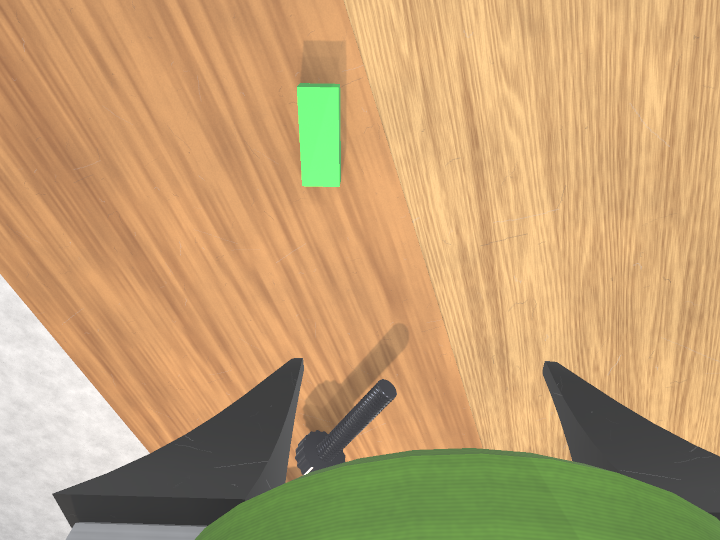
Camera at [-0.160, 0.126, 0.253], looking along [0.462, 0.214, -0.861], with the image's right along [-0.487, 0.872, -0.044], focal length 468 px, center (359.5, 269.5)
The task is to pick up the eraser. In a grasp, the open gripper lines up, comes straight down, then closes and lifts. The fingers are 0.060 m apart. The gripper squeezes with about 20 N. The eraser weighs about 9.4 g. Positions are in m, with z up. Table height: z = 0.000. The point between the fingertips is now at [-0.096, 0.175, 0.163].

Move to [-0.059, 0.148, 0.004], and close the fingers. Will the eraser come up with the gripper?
No

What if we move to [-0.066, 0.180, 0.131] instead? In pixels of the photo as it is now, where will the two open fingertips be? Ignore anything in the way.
[292, 361] and [468, 363]

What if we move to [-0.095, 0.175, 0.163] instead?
[302, 364] and [541, 367]
